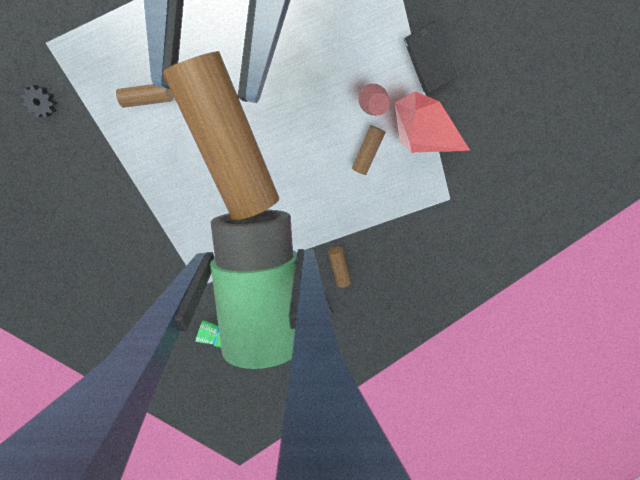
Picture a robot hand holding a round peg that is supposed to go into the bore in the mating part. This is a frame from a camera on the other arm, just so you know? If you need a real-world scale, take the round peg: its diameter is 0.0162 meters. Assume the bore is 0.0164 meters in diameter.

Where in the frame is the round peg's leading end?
(255, 207)
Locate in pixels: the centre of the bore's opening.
(251, 216)
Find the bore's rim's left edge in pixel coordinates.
(224, 219)
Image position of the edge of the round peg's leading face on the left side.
(231, 216)
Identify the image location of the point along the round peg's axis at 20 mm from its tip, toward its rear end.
(228, 146)
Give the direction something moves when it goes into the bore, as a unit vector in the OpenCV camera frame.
[0.05, 0.96, 0.27]
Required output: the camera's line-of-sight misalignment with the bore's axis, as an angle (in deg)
79
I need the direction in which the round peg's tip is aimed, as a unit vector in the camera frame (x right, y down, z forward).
[0.33, 0.86, 0.39]
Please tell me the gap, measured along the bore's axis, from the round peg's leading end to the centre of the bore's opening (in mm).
3
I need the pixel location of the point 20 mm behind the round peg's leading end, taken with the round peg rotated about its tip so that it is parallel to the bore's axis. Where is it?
(249, 141)
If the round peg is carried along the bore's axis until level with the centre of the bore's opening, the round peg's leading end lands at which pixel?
(256, 215)
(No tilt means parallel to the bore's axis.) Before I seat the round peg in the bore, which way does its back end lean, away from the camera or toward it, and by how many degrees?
Toward the camera, by 5 degrees.
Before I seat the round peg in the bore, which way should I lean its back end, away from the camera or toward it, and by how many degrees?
Away from the camera, by 5 degrees.
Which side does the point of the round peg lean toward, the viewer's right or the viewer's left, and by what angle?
The viewer's right, 18°
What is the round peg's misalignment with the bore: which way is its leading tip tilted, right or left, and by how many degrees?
Right, 18 degrees
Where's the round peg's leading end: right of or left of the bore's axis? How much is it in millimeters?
2 mm right
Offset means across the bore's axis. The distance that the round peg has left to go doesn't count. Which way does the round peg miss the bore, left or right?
right
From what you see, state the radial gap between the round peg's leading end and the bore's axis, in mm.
2
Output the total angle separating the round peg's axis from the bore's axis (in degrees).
19
